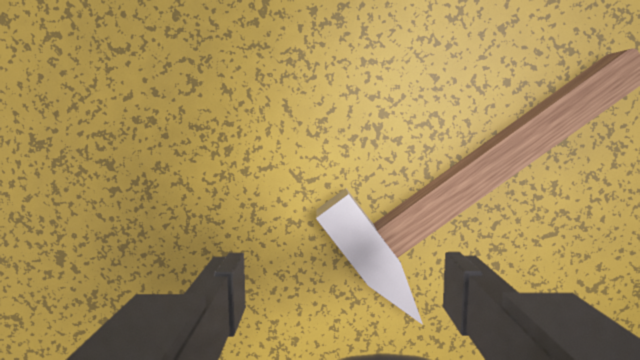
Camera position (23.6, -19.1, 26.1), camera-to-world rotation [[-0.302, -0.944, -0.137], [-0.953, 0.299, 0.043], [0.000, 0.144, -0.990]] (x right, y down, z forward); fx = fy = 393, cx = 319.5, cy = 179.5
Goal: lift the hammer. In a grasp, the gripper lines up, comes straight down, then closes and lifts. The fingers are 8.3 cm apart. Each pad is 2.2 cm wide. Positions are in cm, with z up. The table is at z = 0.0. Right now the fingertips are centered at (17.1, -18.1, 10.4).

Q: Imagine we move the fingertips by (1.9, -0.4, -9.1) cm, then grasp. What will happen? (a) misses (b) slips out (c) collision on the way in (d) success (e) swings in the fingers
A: c

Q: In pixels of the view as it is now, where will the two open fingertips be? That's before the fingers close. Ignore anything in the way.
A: (267, 195) and (397, 194)

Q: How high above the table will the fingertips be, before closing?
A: 1.3 cm

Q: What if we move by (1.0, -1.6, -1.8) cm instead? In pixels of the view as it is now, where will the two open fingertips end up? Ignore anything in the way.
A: (277, 234) and (458, 234)

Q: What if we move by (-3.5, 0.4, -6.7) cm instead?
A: (278, 291) and (417, 290)
